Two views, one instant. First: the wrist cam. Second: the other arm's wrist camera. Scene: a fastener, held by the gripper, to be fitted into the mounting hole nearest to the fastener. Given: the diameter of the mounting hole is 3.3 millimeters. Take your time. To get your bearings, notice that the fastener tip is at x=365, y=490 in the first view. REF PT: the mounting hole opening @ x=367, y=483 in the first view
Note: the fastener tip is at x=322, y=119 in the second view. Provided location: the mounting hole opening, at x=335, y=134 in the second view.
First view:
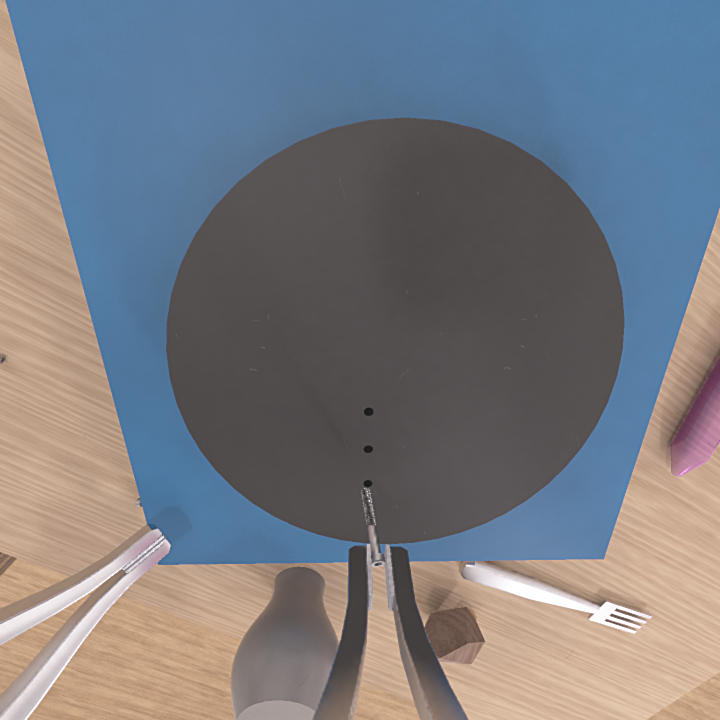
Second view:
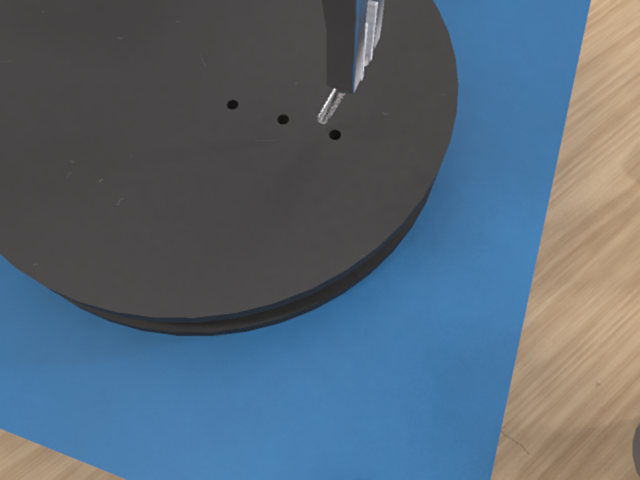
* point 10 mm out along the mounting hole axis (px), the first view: x=368, y=503
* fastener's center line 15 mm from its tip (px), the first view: x=372, y=533
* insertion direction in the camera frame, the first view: [-0.02, -0.38, 0.92]
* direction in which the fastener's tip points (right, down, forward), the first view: [-0.15, -0.65, 0.74]
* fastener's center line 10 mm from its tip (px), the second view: x=336, y=96
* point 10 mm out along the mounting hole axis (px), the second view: x=335, y=112
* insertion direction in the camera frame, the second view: [0.00, 0.39, 0.92]
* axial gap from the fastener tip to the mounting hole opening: 7.2 mm
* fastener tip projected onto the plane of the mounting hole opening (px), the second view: x=322, y=134
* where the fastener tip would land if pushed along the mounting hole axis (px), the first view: x=364, y=476

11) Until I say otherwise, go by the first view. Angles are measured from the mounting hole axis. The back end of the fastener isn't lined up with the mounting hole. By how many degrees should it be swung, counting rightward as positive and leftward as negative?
-7°

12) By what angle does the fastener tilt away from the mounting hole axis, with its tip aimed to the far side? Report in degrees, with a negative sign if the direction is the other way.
-19

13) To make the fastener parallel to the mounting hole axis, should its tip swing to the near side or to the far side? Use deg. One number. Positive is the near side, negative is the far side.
-19

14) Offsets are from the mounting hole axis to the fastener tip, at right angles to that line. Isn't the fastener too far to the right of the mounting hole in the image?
No

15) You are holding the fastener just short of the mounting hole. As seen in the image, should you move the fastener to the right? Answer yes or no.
Yes

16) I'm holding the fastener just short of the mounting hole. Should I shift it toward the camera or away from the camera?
I should shift it away from the camera.
